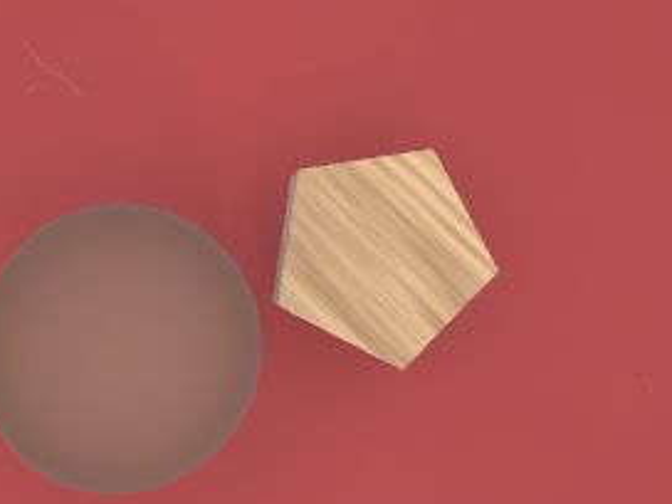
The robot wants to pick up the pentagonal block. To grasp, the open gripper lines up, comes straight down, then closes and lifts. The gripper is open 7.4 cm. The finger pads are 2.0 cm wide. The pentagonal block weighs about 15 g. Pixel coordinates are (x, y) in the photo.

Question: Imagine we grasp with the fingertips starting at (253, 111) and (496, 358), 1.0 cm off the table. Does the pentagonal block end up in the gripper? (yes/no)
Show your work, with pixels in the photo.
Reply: Way in: clear.
The fingers overlap it by 0.8 cm from their tips.
Width at the pads: 4.3 cm
Once gripped, the pads press on it head-on.
Weight: about 15 g
Center of mass: (374, 252), 0.3 cm horizontally from the middle of where it's gripped
The pads can hold that.
Answer: yes
